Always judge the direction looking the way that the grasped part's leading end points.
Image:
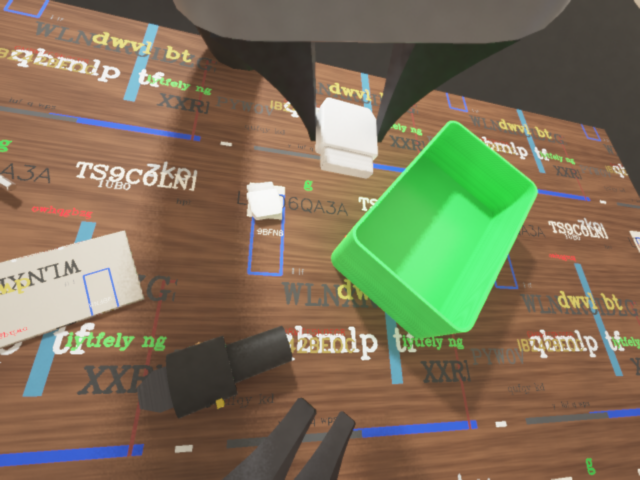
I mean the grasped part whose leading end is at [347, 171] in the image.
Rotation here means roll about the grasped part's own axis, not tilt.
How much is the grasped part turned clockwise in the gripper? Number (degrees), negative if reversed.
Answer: -19
